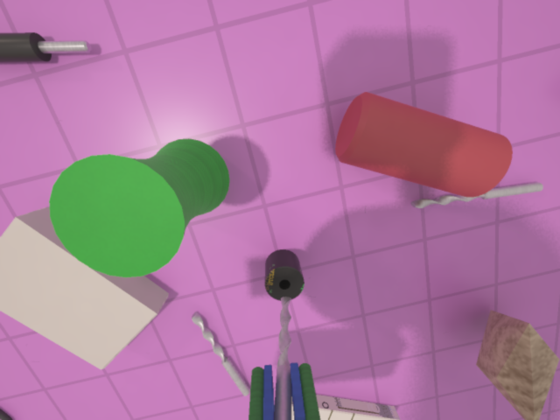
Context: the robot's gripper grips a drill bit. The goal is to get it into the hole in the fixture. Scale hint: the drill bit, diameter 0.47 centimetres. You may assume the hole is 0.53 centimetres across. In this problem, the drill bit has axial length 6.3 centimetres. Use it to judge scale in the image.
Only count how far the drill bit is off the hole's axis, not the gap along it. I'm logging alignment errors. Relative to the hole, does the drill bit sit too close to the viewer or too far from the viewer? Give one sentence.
It sits too far from the viewer.
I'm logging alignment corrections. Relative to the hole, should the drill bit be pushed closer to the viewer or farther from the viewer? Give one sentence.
It should be pushed closer to the viewer.
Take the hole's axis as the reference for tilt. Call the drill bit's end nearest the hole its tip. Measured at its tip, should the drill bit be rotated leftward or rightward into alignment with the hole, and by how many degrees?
Leftward, 5.1°
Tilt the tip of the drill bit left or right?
Left
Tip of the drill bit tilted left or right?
Right
